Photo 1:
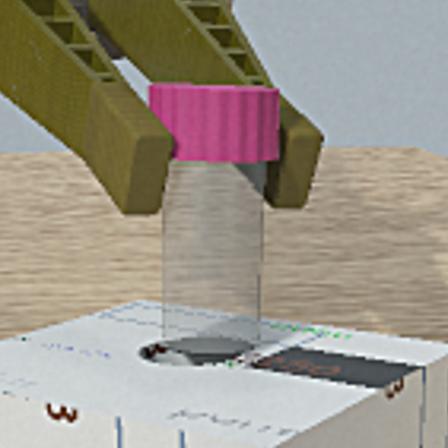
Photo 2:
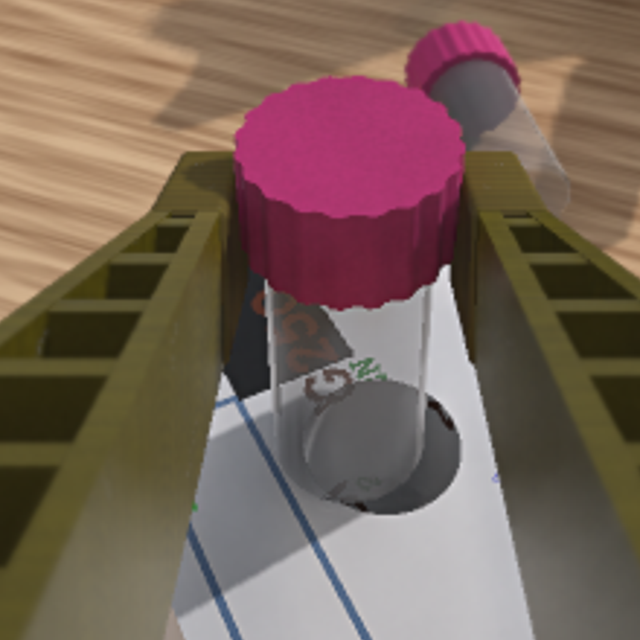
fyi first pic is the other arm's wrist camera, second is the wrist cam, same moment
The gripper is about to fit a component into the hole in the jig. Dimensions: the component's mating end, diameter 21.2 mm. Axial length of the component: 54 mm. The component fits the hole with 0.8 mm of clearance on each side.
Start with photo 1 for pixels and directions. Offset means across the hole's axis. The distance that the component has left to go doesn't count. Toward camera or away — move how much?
2.2 mm toward the camera.
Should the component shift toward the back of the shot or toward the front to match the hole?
Toward the front
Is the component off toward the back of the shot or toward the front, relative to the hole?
Toward the back
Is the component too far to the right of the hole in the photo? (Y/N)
Y
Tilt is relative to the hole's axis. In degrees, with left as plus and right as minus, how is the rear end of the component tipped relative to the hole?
-2°
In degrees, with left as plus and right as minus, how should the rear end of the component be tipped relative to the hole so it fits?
+2°
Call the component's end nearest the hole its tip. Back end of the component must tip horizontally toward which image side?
Left
